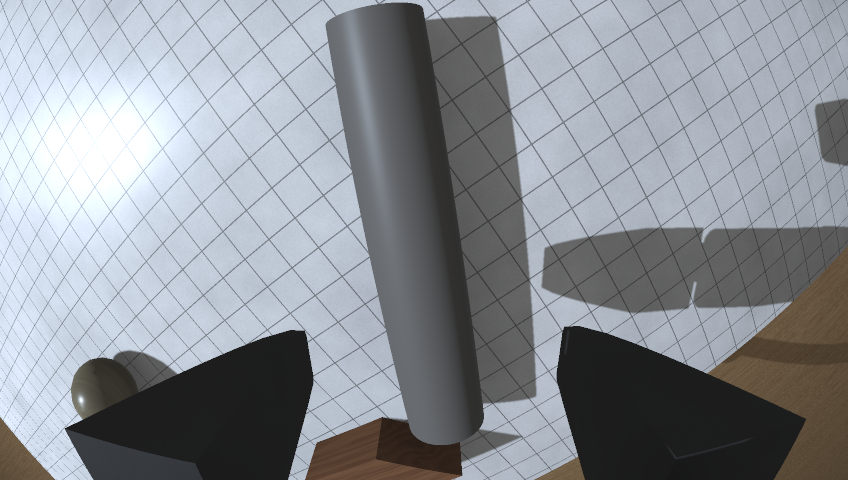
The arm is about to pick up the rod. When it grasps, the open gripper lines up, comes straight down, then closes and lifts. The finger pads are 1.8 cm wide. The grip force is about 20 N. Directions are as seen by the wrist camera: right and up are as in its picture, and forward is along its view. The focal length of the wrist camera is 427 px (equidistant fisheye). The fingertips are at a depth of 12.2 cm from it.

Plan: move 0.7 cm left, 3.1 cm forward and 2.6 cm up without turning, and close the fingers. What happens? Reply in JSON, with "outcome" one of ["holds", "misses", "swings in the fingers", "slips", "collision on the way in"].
{"outcome": "misses"}

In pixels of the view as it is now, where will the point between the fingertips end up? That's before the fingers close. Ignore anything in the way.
(414, 263)

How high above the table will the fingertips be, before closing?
4.5 cm
